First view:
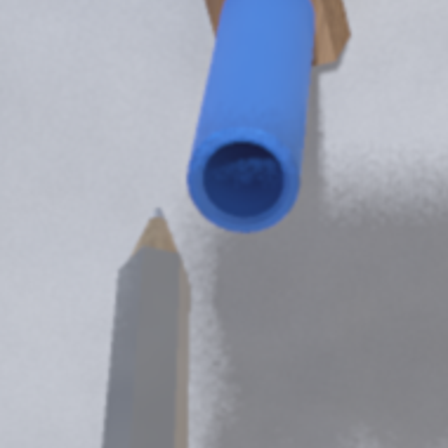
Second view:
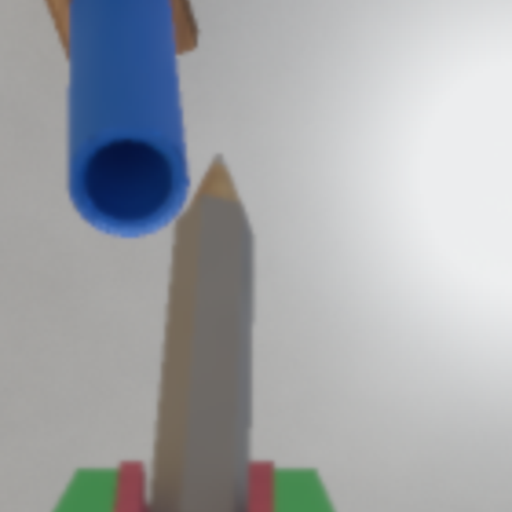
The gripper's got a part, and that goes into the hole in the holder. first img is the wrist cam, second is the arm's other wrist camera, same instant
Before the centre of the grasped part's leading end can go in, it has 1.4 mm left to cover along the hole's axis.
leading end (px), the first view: [158, 210]
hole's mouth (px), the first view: [243, 182]
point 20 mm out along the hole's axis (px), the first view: [231, 254]
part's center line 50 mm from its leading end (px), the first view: [147, 413]
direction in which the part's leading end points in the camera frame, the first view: [0.00, -0.62, 0.79]
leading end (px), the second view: [219, 156]
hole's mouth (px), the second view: [128, 183]
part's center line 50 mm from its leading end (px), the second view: [206, 375]
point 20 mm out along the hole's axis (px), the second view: [132, 259]
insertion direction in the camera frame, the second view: [-0.08, -0.61, 0.79]
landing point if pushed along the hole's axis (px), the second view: [218, 151]
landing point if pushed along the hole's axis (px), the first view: [159, 205]
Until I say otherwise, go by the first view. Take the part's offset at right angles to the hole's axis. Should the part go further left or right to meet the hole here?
right
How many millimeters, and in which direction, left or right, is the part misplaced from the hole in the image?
10.3 mm, left
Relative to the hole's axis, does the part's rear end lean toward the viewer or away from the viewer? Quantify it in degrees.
toward, 2 degrees
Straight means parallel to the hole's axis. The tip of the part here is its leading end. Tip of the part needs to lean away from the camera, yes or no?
No
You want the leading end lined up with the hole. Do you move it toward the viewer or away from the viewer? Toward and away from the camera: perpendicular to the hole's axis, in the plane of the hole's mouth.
toward
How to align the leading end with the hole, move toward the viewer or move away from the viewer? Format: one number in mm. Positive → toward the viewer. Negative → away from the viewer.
5.8
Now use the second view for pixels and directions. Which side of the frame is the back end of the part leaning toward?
Left
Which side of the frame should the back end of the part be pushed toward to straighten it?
Right
